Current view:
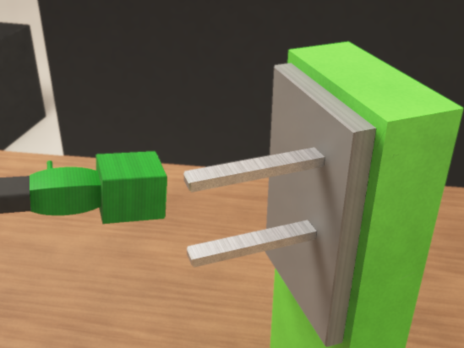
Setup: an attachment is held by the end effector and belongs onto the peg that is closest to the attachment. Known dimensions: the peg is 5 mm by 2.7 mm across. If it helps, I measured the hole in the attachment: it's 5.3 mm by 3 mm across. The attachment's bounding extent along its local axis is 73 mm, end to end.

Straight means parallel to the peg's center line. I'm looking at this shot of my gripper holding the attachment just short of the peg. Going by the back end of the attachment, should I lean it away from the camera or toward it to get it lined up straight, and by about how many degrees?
Away from the camera, 2°
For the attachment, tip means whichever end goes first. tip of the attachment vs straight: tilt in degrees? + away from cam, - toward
+2°
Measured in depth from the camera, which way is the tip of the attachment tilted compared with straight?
Away from the camera
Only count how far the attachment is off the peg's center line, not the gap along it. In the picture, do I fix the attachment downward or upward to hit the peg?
Fix it downward in the picture.
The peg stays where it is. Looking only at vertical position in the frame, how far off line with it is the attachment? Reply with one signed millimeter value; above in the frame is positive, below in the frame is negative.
+1 mm
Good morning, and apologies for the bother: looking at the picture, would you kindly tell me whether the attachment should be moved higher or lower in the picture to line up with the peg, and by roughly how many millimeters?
Lower, by 1 mm
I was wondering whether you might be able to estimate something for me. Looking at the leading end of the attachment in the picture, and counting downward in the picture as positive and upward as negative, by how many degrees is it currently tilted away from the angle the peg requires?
+7°
